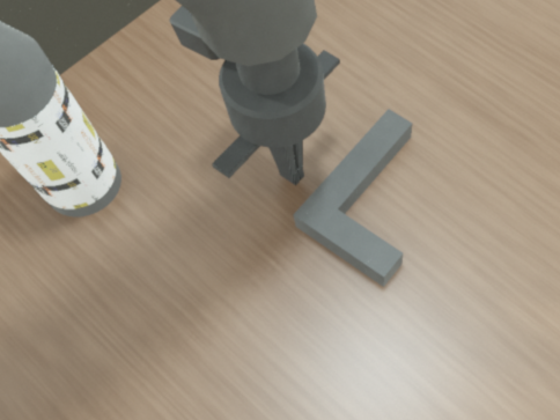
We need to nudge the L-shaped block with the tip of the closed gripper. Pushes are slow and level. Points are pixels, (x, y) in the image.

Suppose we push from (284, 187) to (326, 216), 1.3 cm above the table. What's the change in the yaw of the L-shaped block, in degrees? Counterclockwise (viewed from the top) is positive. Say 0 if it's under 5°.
18
